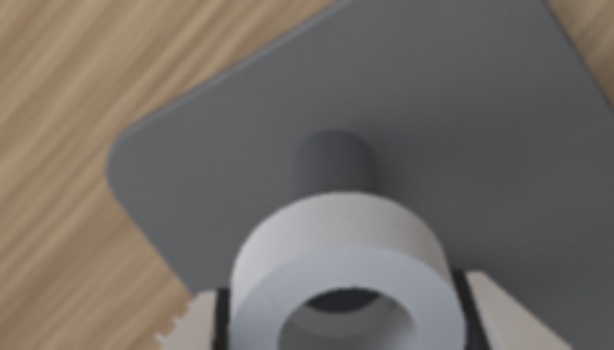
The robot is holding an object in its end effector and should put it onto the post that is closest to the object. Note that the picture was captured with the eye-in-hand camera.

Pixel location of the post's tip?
(338, 271)
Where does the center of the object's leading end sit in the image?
(339, 285)
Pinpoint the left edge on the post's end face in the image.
(286, 274)
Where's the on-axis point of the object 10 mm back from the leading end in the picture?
(345, 326)
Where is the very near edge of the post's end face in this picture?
(336, 226)
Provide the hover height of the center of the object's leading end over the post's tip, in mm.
2.2
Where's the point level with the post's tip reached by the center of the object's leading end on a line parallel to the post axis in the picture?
(339, 276)
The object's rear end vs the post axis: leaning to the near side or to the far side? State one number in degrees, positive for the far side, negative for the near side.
-1.2
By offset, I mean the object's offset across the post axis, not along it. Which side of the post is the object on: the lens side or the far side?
the far side
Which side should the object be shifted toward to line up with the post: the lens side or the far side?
the lens side
